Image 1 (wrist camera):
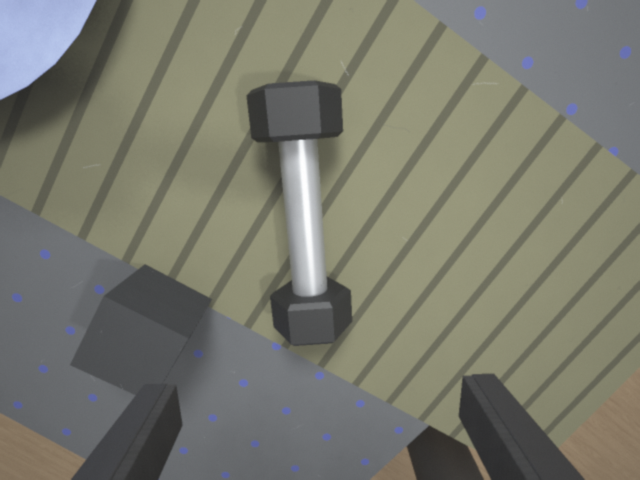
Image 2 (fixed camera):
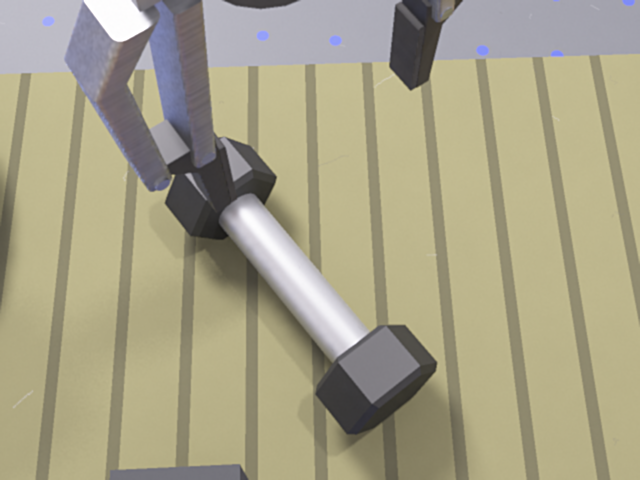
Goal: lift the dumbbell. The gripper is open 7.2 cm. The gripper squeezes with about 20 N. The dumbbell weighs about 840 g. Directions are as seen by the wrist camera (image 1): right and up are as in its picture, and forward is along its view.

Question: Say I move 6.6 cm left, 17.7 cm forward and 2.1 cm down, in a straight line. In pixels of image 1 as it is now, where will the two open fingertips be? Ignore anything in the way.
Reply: (183, 324) and (280, 322)

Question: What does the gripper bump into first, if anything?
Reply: The cube
